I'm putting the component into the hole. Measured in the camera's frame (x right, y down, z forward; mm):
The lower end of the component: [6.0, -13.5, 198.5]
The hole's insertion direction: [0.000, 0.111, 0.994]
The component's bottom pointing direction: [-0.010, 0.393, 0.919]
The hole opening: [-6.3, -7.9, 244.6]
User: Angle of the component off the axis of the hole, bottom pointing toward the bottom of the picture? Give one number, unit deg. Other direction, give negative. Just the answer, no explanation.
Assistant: 17
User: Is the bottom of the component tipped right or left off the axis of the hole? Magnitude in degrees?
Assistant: left, 1°
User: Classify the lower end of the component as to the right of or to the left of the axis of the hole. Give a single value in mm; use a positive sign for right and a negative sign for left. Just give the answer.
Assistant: 12.3
